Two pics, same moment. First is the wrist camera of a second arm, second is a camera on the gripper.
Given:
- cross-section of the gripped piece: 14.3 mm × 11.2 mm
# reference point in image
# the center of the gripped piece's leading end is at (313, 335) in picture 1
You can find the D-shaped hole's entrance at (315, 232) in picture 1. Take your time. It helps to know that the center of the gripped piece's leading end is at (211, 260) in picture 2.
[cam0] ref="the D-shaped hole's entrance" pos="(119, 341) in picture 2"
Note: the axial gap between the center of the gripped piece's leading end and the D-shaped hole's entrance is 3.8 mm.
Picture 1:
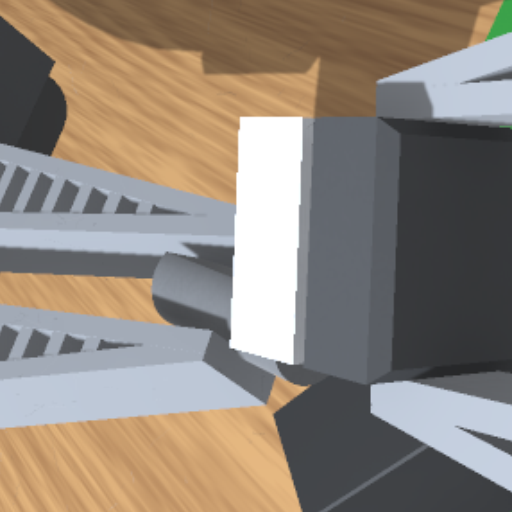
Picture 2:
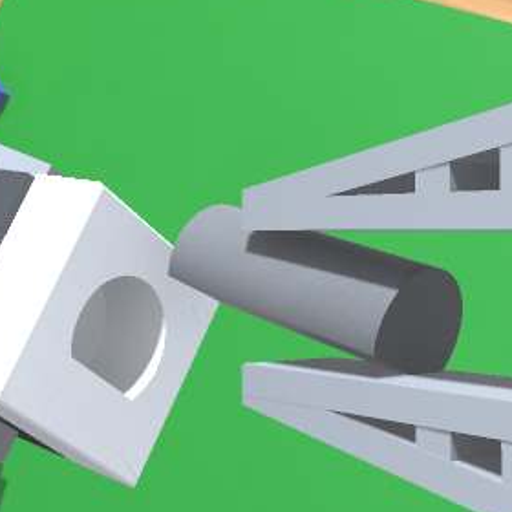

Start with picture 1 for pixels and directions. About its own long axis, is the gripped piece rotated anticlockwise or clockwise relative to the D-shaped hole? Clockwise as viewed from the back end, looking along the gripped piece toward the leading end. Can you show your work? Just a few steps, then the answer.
Across its leading end, its midline runs from (303, 374) to (323, 295)
Matched to the D-shaped hole, that would run from (307, 375) to (319, 295)
So it's rolled about 10° anticlockwise
Answer: anticlockwise

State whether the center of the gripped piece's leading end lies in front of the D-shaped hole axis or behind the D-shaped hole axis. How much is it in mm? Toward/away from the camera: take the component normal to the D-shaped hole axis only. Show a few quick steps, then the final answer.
Picture 1: leading end at (313, 335), D-shaped hole at (315, 232)
Picture 2: leading end at (211, 260), D-shaped hole at (119, 341)
Let g be the gap along the axis, d the offset away from picture 1's camera, and s the offset downward in picture 1
s ≈ 13.5 mm
In picture 1 it looks -1.1 mm out along the axis: 0.71 g - 0.7 d + 0.05 s = -1.1
In picture 2 it looks 8.0 mm out along the axis: 0.75 g + 0.66 d + 0.07 s = 8.0
Solving: g = 3.8 mm, d = 6.4 mm
Answer: 6.4 mm behind

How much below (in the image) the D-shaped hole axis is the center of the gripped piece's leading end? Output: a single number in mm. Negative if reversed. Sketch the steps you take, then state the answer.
Leading end at (313, 335), D-shaped hole at (315, 232)
Gap along the axis ≈ 3.8 mm
Pushed straight in, it lands at (334, 340)
Its miss has a component of 102.8 px toward the bottom of the picture
Scale that way ≈ 7.6 px/mm
Offset = 102.8 / 7.6 = 13.5 mm
Answer: 13.5

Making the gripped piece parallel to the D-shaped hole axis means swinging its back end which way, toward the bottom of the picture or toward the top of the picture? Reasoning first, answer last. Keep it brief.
Leading end at (313, 335)
20 mm back along its center line: (220, 295)
If it were straight, that would be at (218, 312)
The difference has a component of 17.2 px toward the top of the picture
At about 6.61 px/mm, that's 17.2 / 6.61 = 2.6 mm
Its back end leans asin(2.6 / 20) = 7° that way, so its leading end points toward the bottom of the picture
Answer: down
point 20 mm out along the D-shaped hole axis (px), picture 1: (216, 220)
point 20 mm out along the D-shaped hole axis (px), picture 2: (258, 382)
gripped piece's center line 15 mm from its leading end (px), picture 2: (311, 296)
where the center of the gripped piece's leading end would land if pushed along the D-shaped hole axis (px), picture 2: (186, 255)

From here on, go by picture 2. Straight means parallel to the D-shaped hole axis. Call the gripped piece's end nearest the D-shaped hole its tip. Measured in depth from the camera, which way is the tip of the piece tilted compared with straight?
Away from the camera
